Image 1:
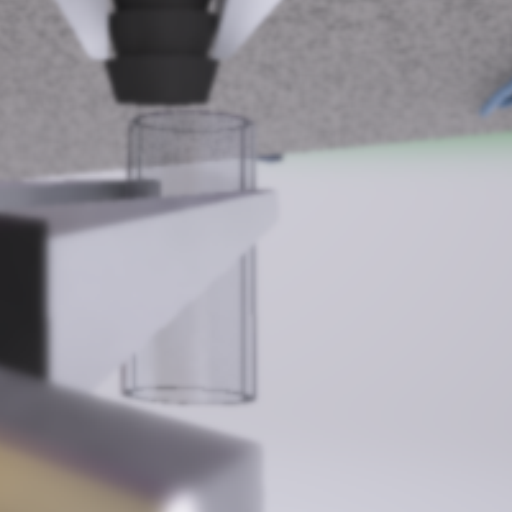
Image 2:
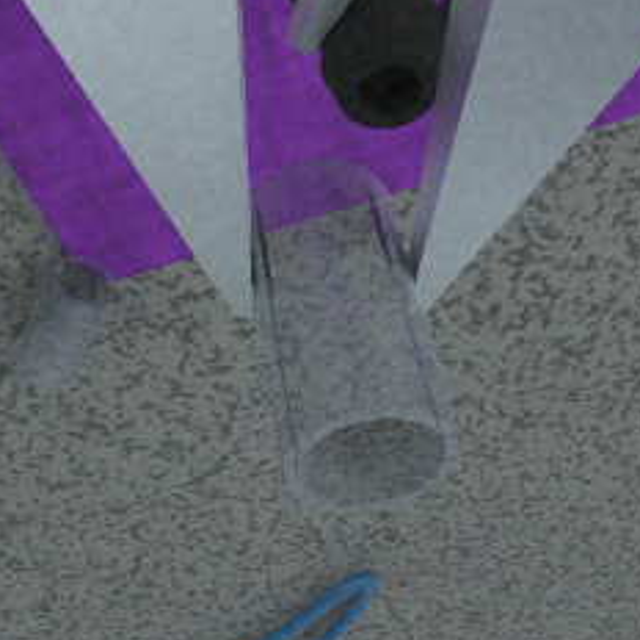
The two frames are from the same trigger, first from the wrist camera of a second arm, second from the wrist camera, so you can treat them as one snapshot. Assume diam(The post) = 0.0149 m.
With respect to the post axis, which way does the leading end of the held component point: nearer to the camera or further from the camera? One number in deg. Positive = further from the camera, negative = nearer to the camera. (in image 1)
+8
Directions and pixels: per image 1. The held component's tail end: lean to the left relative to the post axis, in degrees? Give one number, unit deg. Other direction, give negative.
+1
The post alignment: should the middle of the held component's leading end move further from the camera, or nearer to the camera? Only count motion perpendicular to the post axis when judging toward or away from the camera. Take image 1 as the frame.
nearer
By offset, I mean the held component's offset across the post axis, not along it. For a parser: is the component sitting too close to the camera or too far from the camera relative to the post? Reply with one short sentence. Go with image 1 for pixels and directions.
It is too far from the camera.
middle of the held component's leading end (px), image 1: (191, 122)
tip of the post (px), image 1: (161, 103)
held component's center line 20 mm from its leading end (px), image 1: (189, 260)
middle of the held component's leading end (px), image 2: (315, 213)
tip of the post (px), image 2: (389, 92)
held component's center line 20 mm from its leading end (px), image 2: (341, 330)
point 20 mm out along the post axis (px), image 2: (414, 226)
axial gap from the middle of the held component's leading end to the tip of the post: 1.6 mm
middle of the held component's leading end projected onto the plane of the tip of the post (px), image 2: (314, 203)
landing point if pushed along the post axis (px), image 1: (191, 111)
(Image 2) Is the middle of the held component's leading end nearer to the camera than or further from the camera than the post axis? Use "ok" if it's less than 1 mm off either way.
further
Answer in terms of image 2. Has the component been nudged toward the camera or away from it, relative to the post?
Away from it
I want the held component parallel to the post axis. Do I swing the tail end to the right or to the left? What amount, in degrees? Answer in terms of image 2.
left, 5°
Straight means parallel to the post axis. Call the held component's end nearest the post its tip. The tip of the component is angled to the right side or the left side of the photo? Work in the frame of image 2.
It is angled to the left side.
